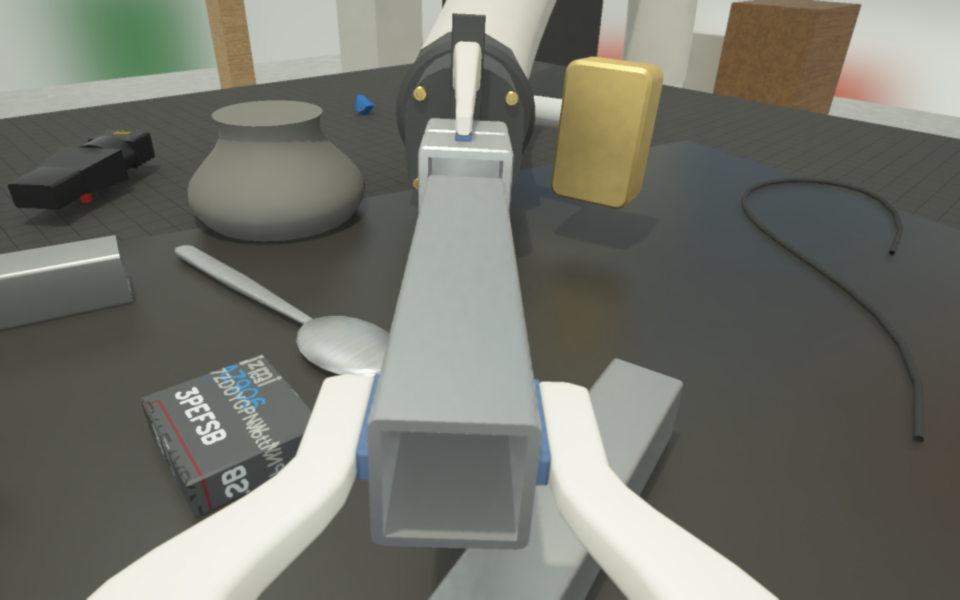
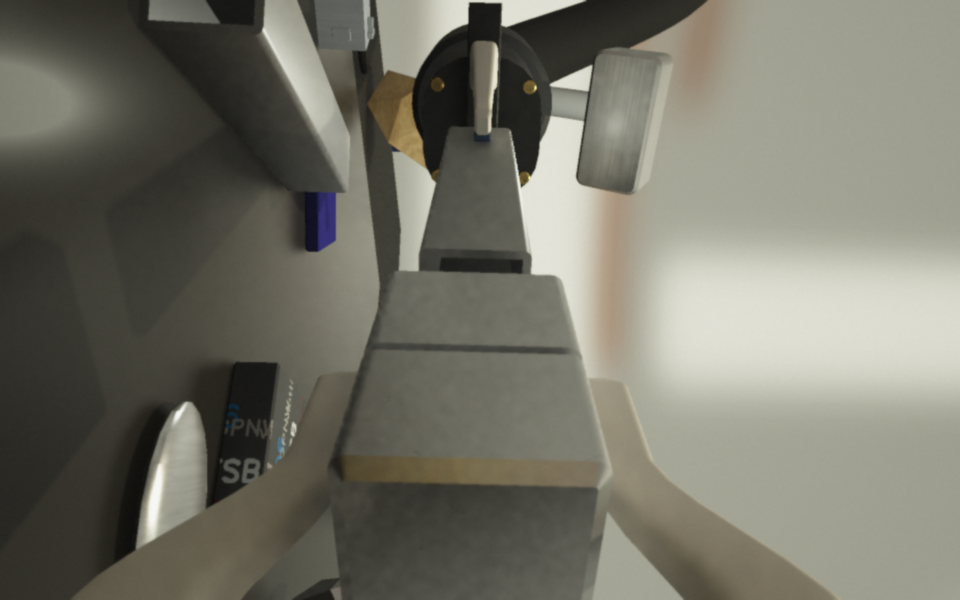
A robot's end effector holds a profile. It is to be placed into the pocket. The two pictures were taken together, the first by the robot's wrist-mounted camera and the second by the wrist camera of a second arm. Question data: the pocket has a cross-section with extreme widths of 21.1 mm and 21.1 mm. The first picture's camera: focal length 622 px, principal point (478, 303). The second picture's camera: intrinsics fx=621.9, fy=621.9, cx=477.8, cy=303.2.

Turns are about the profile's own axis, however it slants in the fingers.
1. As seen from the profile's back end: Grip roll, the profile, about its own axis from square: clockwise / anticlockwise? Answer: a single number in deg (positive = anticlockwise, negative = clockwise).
0.0

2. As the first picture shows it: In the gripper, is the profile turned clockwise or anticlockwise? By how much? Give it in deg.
0.0°

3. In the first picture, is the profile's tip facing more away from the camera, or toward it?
Away

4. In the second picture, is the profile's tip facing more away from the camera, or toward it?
Toward
